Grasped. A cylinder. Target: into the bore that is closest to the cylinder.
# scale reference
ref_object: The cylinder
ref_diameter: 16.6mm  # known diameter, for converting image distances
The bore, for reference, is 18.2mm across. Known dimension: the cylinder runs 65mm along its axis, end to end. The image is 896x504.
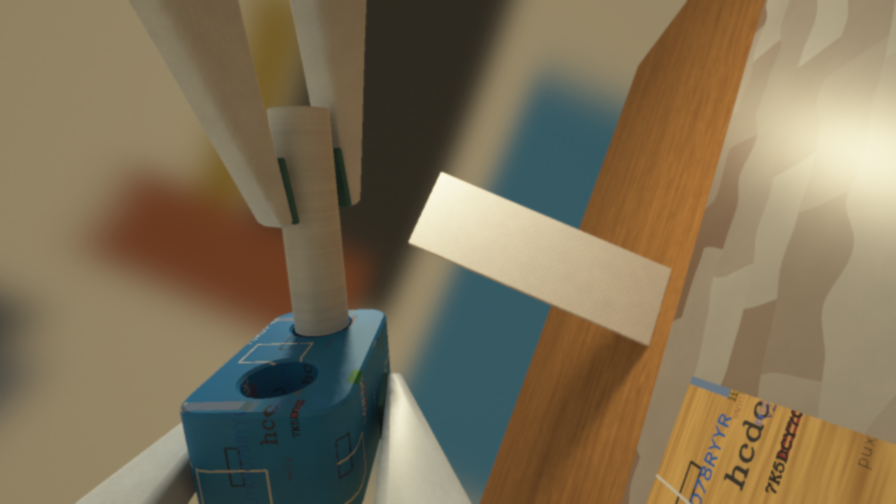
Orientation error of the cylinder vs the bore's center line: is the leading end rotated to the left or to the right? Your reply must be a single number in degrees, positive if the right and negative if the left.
0
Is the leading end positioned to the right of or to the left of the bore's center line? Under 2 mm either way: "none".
none
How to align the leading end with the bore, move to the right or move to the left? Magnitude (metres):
0.000 m
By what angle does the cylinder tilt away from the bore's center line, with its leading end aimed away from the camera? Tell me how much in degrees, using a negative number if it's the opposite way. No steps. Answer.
0
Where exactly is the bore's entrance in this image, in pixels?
(321, 324)
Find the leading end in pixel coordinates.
(322, 325)
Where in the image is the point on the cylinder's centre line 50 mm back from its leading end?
(304, 164)
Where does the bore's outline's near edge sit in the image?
(322, 335)
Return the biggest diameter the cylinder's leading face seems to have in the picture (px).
55 px
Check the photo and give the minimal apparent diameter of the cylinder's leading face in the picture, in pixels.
19 px
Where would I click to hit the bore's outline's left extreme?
(291, 329)
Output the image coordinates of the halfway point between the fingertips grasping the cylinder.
(313, 214)
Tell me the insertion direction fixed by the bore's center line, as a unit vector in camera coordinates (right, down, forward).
[0.04, 0.97, 0.22]
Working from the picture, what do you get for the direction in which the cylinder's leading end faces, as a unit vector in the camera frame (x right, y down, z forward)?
[0.04, 0.97, 0.22]
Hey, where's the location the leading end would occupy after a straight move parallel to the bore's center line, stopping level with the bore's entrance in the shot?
(322, 327)
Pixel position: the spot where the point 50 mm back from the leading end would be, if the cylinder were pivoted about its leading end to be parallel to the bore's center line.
(304, 164)
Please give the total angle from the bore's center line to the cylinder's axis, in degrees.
0°
